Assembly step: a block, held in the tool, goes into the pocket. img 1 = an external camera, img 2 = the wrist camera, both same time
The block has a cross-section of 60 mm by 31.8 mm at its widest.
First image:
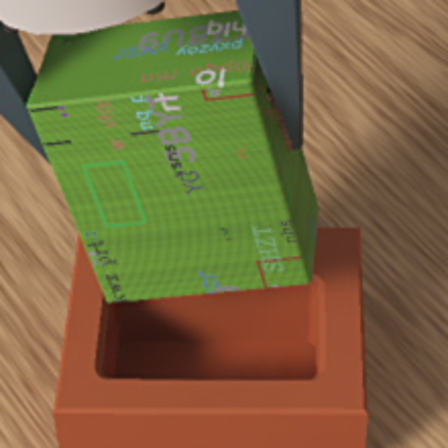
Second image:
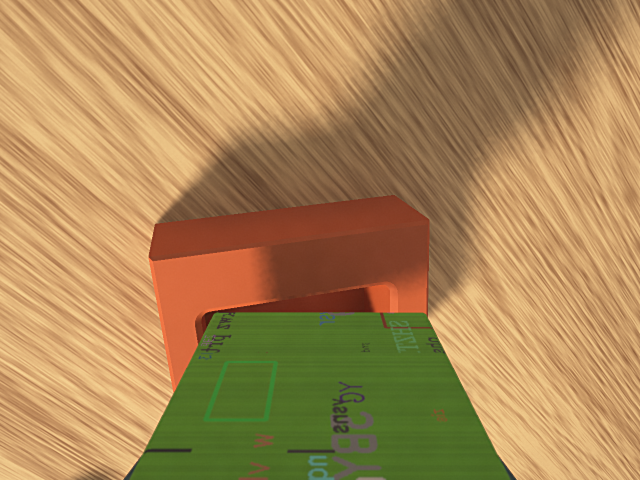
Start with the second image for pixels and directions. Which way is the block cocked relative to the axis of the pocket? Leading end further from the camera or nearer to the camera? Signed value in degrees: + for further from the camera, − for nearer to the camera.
9

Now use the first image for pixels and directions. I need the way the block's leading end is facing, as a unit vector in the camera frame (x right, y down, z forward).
[0.20, 0.80, 0.57]

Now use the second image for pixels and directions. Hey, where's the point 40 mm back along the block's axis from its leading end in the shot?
(319, 452)

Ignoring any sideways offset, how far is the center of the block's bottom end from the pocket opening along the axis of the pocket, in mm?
22.8 mm

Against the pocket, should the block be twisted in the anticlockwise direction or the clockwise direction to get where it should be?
anticlockwise

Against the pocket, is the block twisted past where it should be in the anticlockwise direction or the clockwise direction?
clockwise

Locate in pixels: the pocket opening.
(303, 346)

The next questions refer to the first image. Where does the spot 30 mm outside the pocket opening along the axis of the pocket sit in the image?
(210, 260)

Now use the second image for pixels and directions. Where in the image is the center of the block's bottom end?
(319, 363)

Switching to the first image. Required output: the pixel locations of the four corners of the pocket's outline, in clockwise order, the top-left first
(111, 277), (318, 278), (319, 374), (100, 374)

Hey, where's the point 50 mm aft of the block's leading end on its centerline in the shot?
(170, 124)

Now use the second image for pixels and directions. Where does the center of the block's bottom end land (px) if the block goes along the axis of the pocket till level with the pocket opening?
(304, 325)

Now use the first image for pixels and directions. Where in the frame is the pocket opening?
(212, 324)

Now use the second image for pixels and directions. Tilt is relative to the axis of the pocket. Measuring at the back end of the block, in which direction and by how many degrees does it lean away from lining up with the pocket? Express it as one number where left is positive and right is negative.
+11°

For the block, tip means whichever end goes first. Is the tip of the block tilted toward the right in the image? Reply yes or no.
yes

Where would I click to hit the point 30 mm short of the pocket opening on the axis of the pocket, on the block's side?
(324, 402)

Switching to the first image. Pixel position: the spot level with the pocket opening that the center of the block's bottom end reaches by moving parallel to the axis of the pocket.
(216, 302)

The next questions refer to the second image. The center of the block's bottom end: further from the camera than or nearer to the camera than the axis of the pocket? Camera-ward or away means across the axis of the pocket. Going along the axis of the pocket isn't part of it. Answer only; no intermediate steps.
Nearer

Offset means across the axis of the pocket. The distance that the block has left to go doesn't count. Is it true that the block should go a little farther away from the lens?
Yes

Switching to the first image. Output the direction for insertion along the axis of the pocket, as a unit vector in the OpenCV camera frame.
[-0.03, 0.75, 0.66]

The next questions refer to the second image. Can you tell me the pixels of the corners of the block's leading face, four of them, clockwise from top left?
(215, 313), (424, 313), (419, 410), (220, 410)

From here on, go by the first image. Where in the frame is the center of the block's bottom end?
(214, 254)

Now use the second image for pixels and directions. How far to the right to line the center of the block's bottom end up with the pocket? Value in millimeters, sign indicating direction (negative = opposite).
-2.9

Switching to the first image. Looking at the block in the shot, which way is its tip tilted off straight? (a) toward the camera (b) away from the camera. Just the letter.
a

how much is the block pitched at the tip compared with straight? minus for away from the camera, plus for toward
+7°
